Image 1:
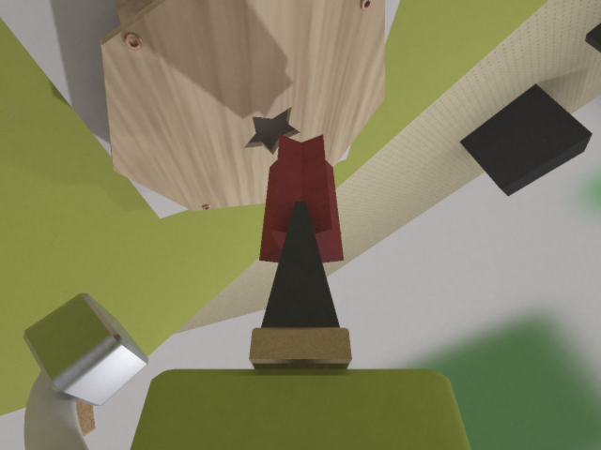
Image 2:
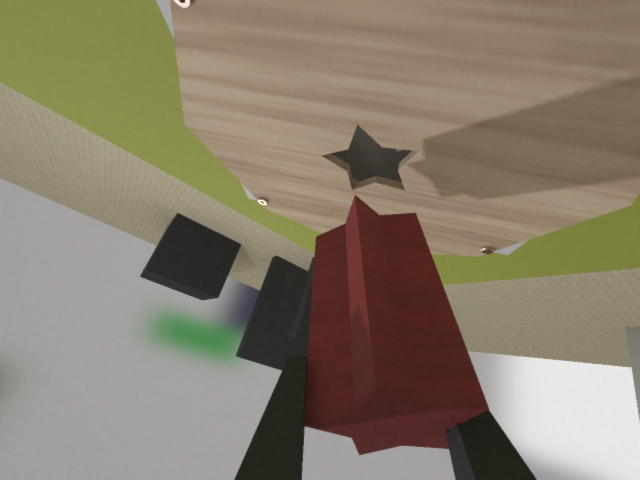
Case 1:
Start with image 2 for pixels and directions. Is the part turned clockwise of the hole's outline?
No.
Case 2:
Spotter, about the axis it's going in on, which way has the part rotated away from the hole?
Counterclockwise
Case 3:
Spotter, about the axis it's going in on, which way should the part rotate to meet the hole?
Clockwise
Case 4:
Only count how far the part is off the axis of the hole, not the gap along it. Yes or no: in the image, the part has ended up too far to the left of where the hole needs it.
No
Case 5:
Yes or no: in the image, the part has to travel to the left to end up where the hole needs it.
Yes
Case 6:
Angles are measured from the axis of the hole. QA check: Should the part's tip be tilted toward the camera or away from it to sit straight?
The tip should be tilted 25.7° toward the camera.
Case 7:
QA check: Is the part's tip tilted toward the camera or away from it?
The tip is tilted 25.7° away from the camera.
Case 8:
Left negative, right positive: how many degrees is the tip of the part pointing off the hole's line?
-12.5°
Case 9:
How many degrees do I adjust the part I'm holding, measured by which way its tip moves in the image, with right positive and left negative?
12.5°
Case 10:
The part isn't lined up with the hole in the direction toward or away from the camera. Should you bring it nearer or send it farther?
Nearer
